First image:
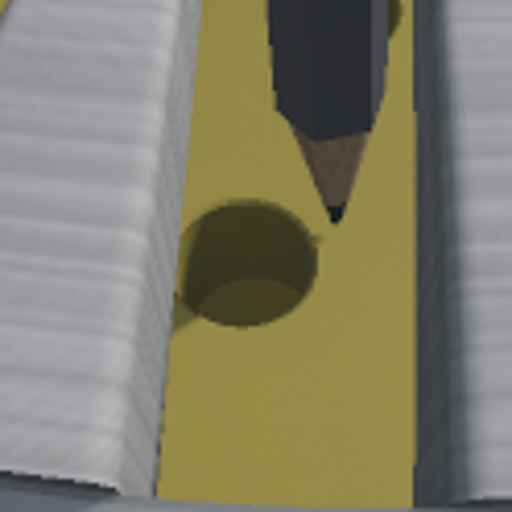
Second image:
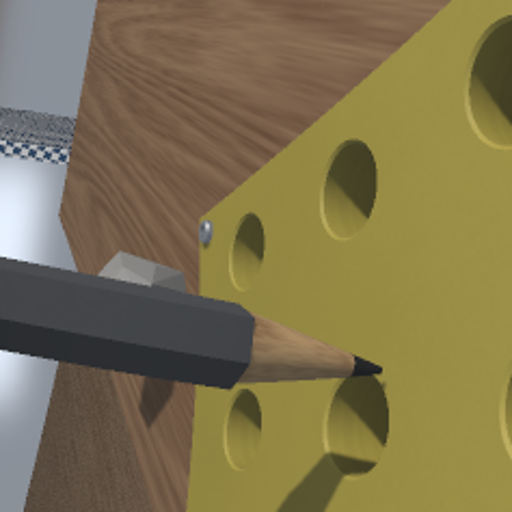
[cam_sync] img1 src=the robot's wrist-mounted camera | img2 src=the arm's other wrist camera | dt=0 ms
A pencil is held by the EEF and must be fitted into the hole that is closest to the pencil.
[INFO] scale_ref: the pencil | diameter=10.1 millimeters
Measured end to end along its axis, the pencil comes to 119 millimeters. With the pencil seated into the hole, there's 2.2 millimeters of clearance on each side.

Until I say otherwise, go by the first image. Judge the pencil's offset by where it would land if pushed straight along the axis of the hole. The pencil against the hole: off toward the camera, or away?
away
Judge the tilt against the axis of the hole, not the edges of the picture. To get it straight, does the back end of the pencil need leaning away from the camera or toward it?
Toward the camera
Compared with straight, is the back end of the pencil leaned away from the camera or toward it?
Away from the camera
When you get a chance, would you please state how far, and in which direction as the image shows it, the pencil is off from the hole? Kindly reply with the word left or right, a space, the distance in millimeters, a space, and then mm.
right 9.8 mm
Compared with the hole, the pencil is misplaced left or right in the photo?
Right
